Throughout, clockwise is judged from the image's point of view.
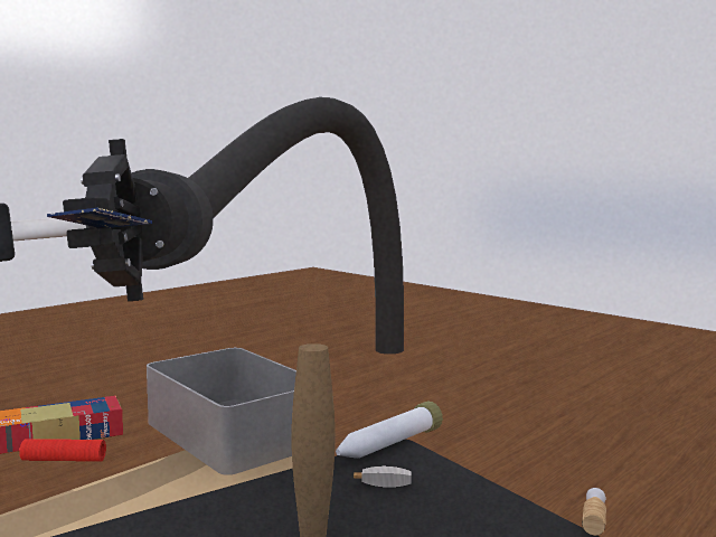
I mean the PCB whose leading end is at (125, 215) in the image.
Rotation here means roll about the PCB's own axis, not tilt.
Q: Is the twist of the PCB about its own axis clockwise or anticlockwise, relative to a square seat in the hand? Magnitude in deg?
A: 15° clockwise
